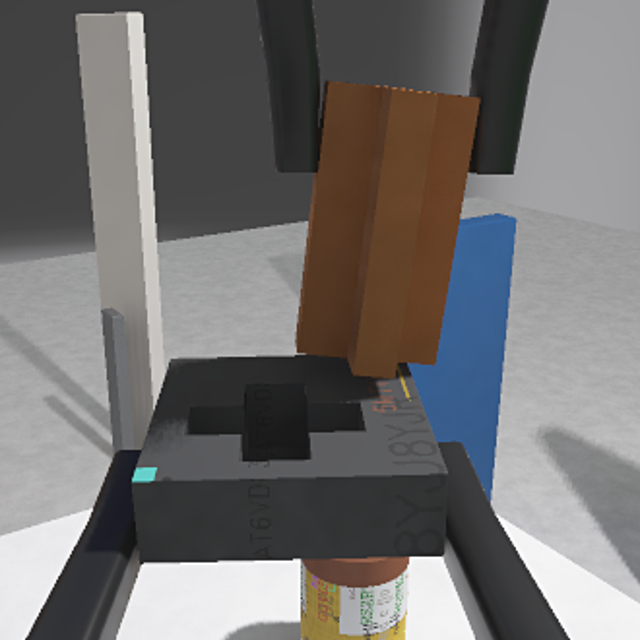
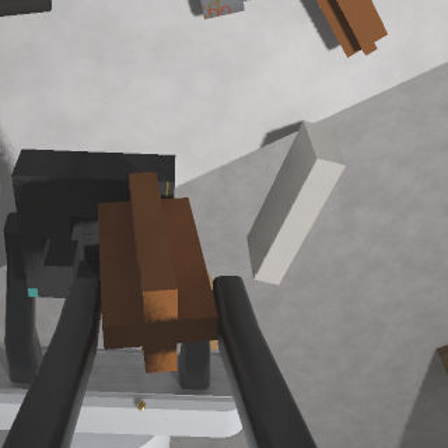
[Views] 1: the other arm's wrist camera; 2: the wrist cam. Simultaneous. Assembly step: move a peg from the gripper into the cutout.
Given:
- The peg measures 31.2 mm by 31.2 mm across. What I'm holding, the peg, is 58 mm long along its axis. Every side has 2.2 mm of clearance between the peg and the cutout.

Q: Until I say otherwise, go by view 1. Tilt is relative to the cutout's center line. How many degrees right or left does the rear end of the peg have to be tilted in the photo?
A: 7.2° left.
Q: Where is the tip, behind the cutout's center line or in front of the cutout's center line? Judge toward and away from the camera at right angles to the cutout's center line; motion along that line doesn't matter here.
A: behind
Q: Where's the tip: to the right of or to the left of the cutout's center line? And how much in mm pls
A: 19.2 mm right
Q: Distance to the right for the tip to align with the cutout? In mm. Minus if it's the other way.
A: -19.2
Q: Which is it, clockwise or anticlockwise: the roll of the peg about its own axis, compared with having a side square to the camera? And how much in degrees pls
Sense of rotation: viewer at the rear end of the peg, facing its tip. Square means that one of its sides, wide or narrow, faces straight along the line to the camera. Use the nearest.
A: 10.1° anticlockwise
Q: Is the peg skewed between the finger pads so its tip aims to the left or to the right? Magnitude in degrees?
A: 5.2° left
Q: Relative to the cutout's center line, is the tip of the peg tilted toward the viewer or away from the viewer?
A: toward
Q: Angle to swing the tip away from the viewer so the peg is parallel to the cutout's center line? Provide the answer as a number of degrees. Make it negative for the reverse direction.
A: 3.1
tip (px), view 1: (364, 353)
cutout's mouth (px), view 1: (275, 418)
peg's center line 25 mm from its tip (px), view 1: (379, 245)
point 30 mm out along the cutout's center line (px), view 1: (270, 275)
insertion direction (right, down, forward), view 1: [0.02, 0.93, 0.36]
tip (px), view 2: (143, 210)
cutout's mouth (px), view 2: (89, 254)
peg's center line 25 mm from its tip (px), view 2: (150, 256)
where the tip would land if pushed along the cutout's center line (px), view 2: (144, 204)
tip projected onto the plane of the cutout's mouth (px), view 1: (364, 369)
